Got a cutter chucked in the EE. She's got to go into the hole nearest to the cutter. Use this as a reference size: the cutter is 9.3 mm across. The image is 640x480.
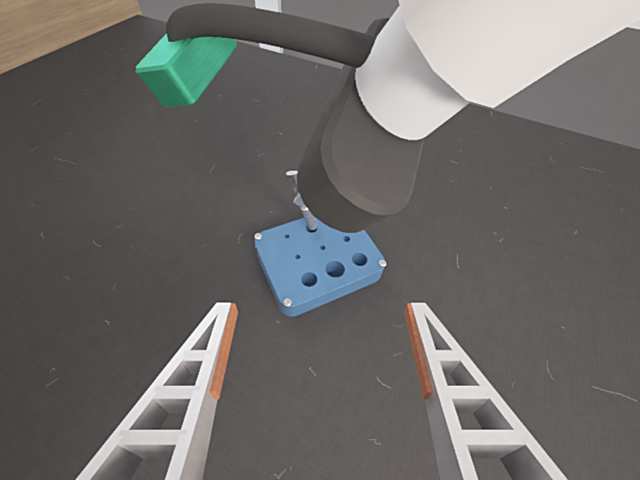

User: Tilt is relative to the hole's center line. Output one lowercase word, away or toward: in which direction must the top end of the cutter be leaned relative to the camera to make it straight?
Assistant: away
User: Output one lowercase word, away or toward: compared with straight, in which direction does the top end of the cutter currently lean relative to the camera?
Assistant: toward
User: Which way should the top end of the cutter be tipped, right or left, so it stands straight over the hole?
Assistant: It should be tipped right.
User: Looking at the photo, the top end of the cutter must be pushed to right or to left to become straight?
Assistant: right
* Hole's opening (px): [311, 228]
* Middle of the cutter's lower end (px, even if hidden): [313, 226]
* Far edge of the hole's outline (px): [311, 223]
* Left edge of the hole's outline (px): [306, 227]
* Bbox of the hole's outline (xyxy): [306, 223, 316, 232]
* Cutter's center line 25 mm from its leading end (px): [307, 212]
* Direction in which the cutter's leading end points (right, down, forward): [0.19, 0.50, 0.84]
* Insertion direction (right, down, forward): [-0.05, 0.59, 0.81]
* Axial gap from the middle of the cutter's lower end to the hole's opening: 2.0 mm
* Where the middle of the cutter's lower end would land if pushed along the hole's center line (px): [313, 227]
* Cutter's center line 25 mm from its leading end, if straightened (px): [313, 209]
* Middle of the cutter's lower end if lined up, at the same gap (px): [311, 226]
